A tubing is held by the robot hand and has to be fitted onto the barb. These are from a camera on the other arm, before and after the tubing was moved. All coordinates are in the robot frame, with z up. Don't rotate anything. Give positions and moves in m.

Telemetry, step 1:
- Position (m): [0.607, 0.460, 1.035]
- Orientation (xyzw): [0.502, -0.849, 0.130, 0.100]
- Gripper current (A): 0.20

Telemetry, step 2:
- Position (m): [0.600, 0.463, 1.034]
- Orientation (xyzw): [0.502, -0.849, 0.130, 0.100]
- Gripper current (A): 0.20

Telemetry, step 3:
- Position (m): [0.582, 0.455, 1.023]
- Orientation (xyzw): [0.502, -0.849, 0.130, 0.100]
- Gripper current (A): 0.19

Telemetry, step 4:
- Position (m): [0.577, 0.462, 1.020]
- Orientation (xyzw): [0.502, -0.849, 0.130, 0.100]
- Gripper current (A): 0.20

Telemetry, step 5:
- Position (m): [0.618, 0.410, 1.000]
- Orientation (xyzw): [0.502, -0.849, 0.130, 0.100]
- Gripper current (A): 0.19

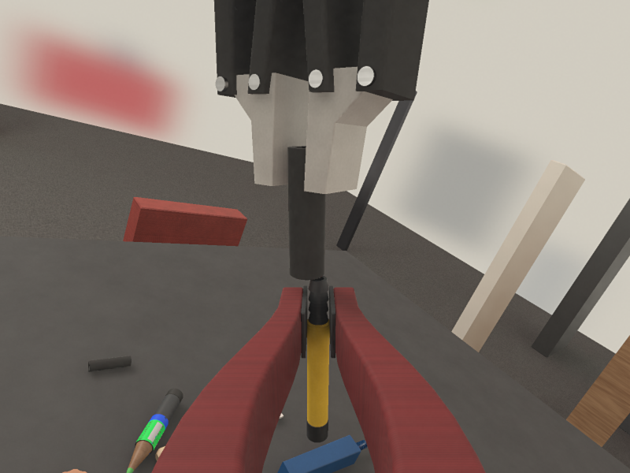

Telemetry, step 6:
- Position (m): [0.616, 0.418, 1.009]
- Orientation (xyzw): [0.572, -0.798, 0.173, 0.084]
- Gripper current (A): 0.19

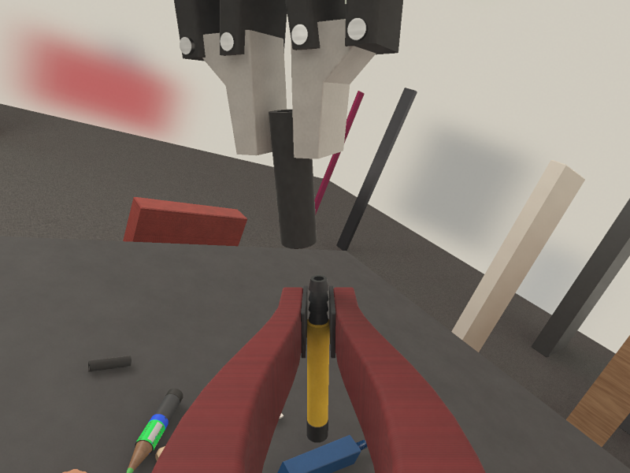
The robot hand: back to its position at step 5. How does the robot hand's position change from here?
[0.002, -0.008, -0.009]
